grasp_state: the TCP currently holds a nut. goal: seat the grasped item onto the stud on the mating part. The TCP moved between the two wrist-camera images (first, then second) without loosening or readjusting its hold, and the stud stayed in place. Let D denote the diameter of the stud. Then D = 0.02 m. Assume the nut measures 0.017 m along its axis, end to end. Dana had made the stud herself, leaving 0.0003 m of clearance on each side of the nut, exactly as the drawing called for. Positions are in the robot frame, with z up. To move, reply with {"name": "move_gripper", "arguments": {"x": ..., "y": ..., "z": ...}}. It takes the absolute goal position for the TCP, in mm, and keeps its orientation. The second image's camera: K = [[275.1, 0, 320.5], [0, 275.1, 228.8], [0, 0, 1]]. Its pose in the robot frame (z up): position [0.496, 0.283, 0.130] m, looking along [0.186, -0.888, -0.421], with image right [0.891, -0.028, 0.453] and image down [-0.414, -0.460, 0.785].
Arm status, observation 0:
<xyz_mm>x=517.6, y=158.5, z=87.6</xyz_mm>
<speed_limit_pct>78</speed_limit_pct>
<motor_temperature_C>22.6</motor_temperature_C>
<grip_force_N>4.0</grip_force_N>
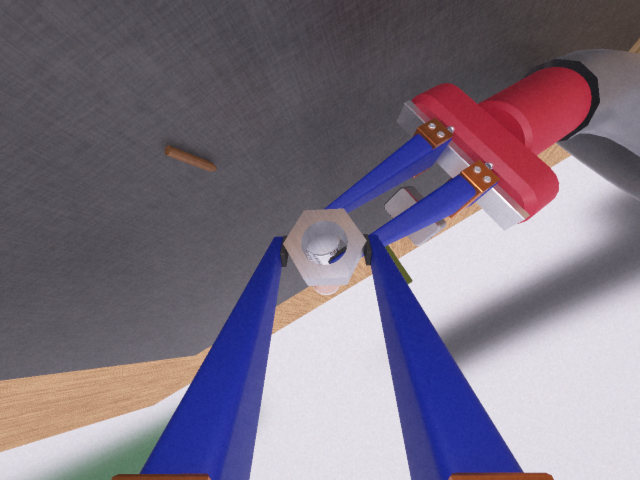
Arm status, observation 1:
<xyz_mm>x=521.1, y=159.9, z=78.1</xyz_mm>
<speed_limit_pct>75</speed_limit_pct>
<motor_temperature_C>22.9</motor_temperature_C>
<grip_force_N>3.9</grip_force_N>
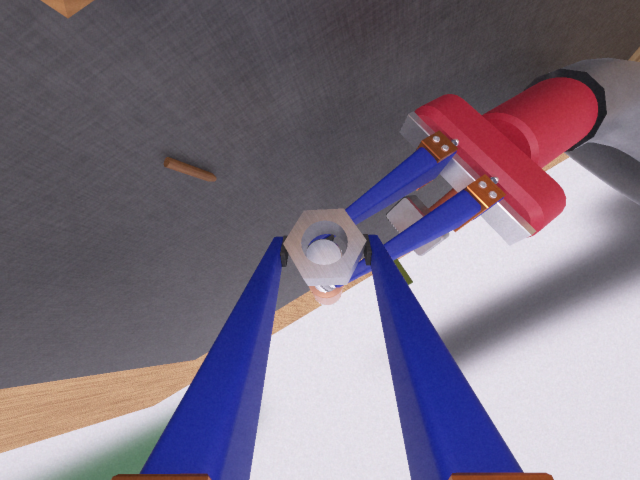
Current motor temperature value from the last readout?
22.9 C
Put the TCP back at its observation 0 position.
{"name": "move_gripper", "arguments": {"x": 517.6, "y": 158.5, "z": 87.6}}
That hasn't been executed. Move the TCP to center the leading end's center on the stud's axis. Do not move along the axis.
{"name": "move_gripper", "arguments": {"x": 518.9, "y": 159.7, "z": 78.3}}
